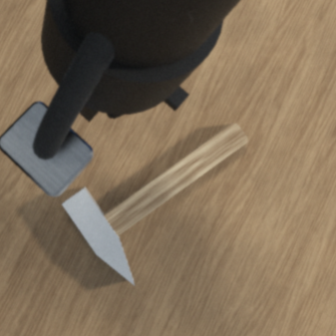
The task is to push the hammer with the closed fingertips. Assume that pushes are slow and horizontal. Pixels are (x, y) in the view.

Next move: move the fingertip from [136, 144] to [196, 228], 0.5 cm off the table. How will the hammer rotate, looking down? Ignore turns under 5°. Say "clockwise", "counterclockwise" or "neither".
clockwise
